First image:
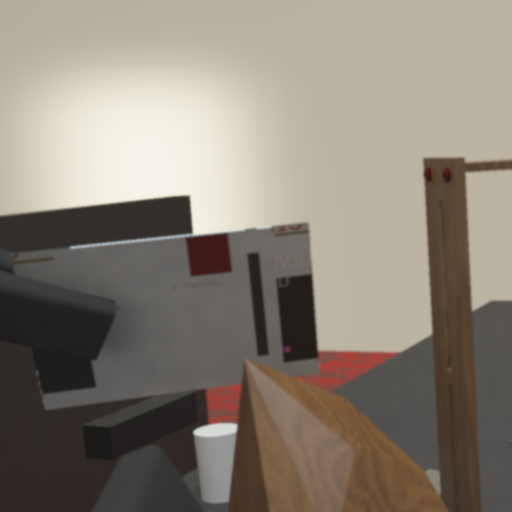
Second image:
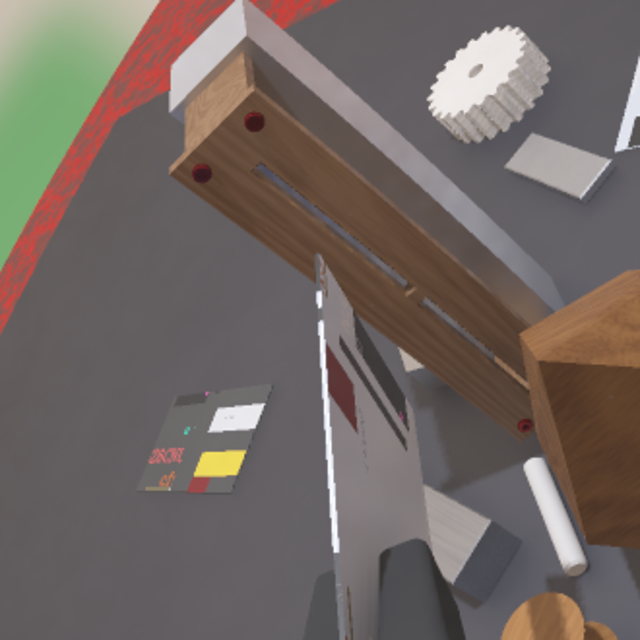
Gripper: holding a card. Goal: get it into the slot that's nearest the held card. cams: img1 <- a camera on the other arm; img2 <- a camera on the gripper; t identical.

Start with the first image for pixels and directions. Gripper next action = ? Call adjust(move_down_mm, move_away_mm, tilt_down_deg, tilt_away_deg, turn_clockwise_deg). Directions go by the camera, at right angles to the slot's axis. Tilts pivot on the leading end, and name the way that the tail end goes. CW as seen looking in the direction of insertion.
adjust(-0.2, 1.3, -1, -8, -20)
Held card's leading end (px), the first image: (314,300)
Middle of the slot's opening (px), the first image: (444,286)
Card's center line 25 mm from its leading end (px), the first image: (234,310)
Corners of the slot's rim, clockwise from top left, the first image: (439,202), (441,202), (450,369), (447,368)
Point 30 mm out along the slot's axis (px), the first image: (357,295)
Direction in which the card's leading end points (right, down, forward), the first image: [0.97, -0.11, 0.20]
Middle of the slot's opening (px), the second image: (337,232)
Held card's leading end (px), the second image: (368,338)
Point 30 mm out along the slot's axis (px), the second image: (354,302)
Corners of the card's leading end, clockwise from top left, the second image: (317,258), (321,256), (411,406), (407,407)
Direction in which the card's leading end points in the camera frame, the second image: [-0.09, -0.80, 0.59]
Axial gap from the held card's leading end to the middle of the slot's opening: 44 mm
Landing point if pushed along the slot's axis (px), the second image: (341,228)
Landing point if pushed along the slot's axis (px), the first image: (446,287)
